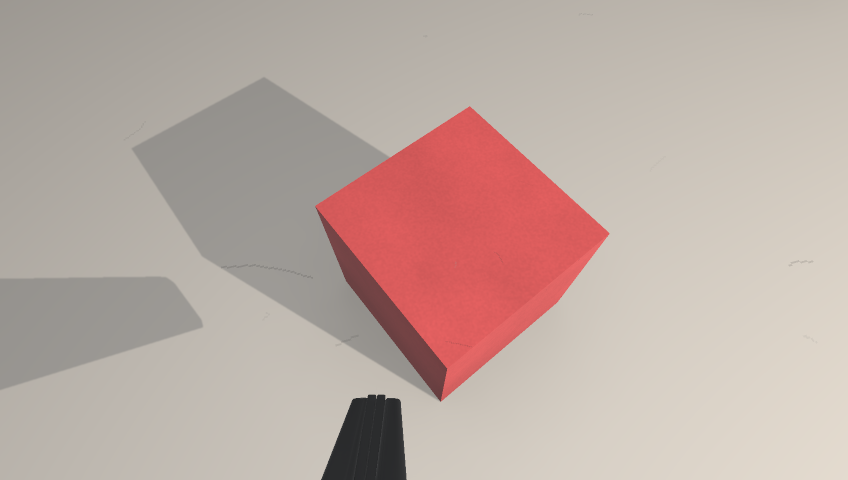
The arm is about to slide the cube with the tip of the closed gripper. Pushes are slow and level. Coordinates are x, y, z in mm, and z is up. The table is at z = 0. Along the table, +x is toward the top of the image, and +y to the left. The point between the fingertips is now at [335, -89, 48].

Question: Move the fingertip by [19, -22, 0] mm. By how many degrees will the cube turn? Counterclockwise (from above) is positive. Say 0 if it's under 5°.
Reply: 17
